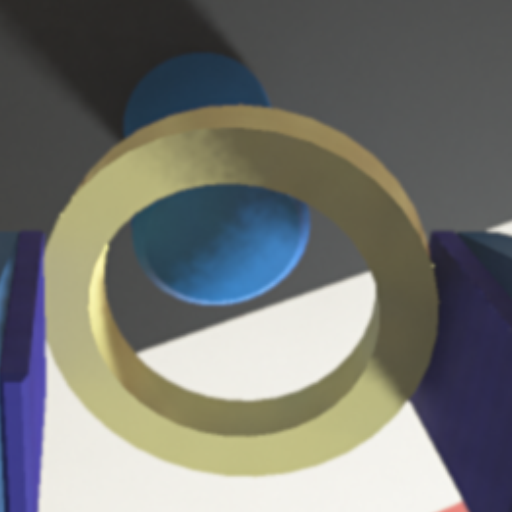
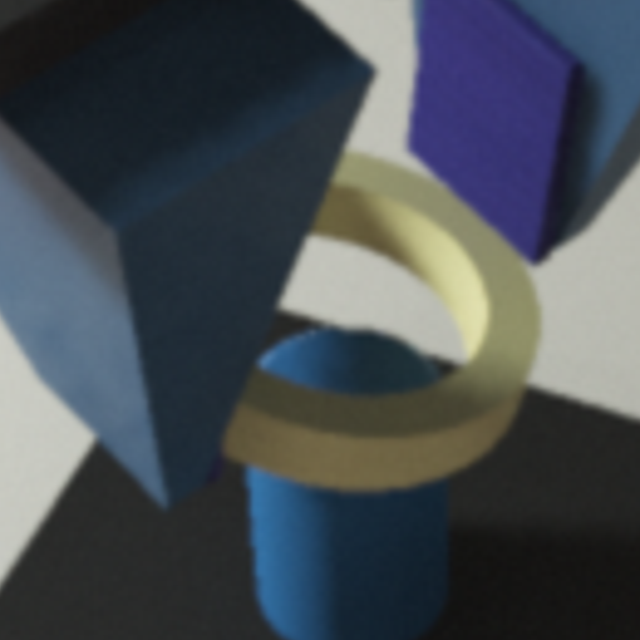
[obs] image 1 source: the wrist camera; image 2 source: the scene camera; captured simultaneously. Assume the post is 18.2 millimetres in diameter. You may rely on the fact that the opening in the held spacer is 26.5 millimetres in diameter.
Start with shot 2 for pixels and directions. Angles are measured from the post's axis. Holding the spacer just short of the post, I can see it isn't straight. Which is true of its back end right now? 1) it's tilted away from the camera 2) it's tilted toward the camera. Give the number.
1

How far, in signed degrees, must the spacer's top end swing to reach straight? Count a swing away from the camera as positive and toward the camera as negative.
-2°

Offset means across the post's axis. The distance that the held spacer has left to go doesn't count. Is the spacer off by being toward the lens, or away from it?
Away from the lens, 1 mm.

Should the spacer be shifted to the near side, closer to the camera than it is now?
Yes

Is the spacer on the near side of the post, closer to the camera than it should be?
No

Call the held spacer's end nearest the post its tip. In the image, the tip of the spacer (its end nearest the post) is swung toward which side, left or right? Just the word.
left

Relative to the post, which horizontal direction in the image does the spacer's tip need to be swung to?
Right

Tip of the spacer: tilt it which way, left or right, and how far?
14° to the right

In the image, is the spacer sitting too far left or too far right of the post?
Left
